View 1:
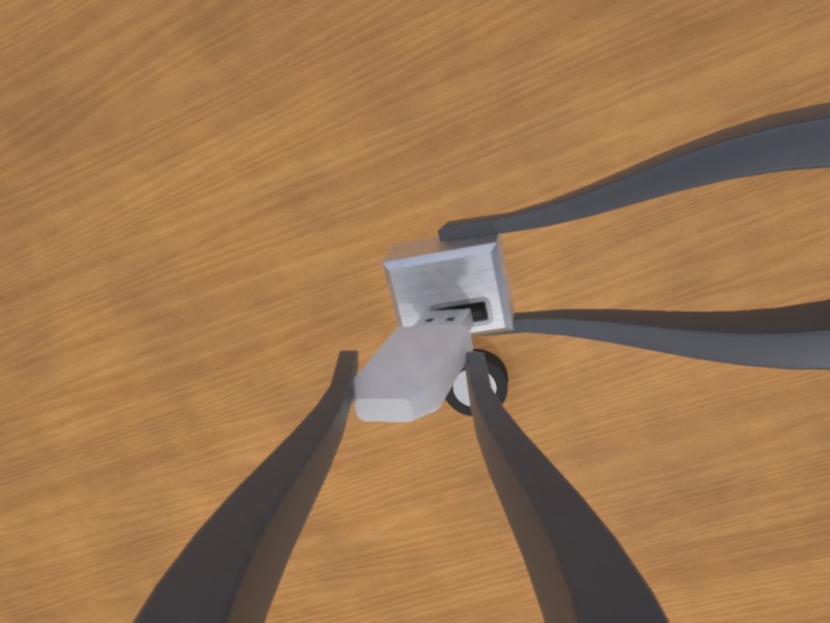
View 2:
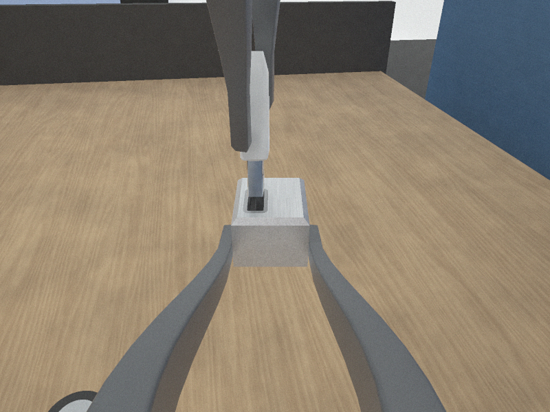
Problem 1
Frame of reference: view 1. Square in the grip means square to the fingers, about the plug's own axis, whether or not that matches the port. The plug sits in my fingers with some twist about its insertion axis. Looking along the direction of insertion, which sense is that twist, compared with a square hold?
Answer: Counterclockwise
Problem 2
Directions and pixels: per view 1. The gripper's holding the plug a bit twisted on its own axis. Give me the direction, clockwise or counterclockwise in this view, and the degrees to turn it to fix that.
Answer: Clockwise, 13.0°
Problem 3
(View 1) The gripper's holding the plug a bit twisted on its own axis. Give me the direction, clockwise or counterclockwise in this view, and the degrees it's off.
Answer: Counterclockwise, 13.0°
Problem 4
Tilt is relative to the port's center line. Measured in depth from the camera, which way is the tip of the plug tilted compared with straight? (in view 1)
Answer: Toward the camera
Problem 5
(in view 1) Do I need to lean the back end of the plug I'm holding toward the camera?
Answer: Yes.
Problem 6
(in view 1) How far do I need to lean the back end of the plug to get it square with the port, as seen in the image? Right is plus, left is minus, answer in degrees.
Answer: 10.9°
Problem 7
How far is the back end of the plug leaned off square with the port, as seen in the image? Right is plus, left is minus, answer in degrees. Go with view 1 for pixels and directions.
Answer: -10.9°
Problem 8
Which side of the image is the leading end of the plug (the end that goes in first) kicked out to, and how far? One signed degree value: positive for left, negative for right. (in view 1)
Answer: -10.9°
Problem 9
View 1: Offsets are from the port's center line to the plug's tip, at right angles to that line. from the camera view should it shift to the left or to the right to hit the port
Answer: to the right
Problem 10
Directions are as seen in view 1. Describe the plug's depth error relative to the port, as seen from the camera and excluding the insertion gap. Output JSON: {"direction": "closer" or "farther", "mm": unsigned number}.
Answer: {"direction": "farther", "mm": 1.1}
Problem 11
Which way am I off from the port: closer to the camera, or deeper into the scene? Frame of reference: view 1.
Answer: Deeper into the scene.
